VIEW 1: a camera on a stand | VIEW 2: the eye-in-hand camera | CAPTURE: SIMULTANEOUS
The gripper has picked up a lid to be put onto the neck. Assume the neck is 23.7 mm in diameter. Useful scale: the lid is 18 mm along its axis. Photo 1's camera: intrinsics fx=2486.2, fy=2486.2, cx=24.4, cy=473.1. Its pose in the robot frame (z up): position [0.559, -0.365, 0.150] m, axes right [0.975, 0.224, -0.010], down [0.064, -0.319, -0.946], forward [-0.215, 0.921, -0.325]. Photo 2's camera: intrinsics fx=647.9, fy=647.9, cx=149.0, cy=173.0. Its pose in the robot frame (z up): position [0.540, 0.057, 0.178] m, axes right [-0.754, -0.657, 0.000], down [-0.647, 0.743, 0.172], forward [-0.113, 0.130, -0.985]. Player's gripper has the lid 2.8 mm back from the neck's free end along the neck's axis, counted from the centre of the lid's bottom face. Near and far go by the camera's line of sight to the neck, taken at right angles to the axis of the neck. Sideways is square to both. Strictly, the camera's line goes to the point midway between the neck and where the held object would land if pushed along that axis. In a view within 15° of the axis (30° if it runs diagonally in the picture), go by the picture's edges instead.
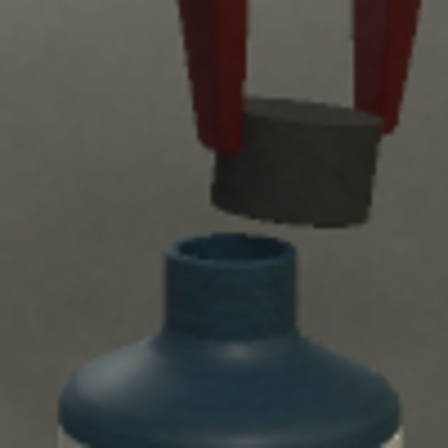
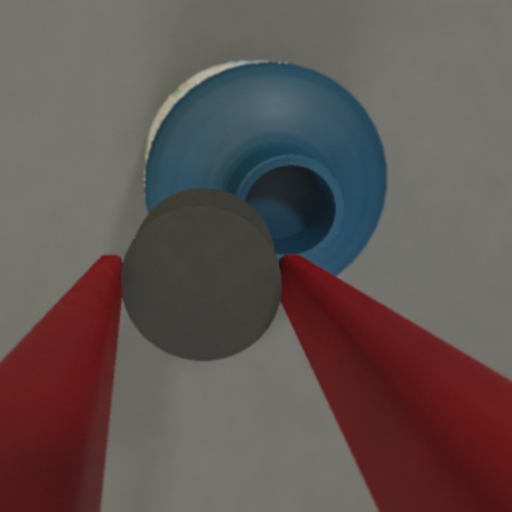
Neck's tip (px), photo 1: (231, 248)
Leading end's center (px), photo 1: (288, 211)
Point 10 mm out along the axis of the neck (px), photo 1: (232, 192)
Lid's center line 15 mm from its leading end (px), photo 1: (299, 129)
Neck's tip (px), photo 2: (289, 210)
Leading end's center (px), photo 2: (203, 256)
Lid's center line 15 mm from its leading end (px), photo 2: (200, 279)
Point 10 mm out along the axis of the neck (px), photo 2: (300, 222)
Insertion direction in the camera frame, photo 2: [0.00, -0.17, 0.99]
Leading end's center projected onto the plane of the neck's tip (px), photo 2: (202, 252)
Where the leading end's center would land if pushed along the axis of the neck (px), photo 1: (288, 226)
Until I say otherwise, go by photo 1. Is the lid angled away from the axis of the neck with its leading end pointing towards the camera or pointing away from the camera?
Towards
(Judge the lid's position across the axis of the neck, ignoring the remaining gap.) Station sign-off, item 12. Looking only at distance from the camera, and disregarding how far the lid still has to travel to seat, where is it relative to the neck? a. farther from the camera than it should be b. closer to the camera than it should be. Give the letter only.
a
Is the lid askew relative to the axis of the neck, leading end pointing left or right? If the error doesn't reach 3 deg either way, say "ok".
Left
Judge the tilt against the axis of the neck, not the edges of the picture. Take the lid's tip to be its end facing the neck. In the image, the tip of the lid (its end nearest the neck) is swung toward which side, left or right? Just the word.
left
